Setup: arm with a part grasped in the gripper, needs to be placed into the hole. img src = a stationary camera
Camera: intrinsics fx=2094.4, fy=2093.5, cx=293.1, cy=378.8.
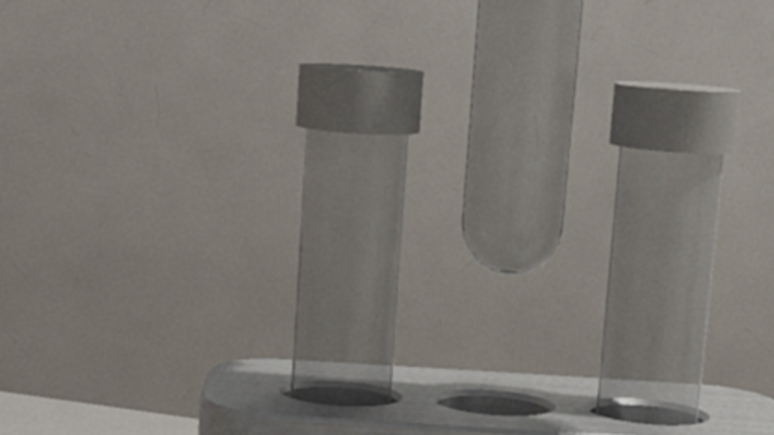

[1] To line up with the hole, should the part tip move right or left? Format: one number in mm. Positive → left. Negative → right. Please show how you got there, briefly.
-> Tip at (508, 272), hole at (493, 402)
Gap along the axis ≈ 19.8 mm
Pushed straight in, it lands at (498, 400)
Its miss has a component of 4.3 px right
Scale that way ≈ 6.56 px/mm
Offset = 4.3 / 6.56 = 0.7 mm
Final answer: 0.7
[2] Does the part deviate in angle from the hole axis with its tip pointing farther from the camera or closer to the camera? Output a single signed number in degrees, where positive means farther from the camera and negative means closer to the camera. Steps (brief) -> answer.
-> If it were straight, the part would be seen about 82° from end-on
It's seen about 77° from end-on
Its back end leans 82 - 77 = 5° closer to the camera, so its tip points farther from the camera
Final answer: 5
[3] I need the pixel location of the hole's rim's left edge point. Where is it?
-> (437, 397)
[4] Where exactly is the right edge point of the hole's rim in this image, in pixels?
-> (550, 406)
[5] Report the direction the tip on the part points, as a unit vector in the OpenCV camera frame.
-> [-0.05, 0.96, 0.27]
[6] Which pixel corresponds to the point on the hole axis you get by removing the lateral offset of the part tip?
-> (503, 274)
